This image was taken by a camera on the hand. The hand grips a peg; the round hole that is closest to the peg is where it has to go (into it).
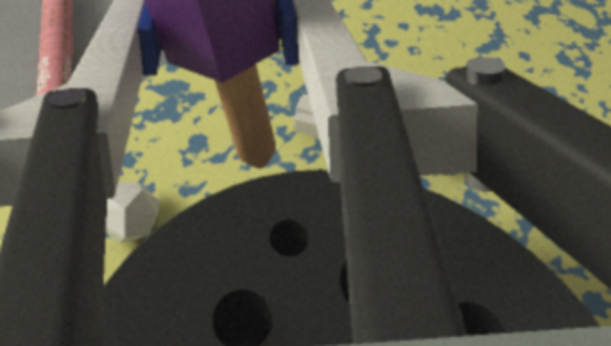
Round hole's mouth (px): (288, 237)
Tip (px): (260, 161)
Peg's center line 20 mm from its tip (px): (244, 104)
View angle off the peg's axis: 34.6 degrees
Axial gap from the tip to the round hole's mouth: 36 mm
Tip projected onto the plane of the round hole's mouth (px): (265, 250)
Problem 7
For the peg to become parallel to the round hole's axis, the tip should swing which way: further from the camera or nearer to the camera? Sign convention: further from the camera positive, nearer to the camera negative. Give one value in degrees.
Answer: -2.7
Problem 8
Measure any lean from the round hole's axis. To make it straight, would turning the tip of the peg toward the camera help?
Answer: Yes
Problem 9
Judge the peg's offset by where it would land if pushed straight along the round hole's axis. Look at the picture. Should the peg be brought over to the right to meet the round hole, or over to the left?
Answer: right
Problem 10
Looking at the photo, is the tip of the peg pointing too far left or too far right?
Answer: It's pointing too far right.
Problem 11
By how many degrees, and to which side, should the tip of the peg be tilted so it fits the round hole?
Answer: 7.1° to the left
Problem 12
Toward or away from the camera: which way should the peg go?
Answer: Away from the camera
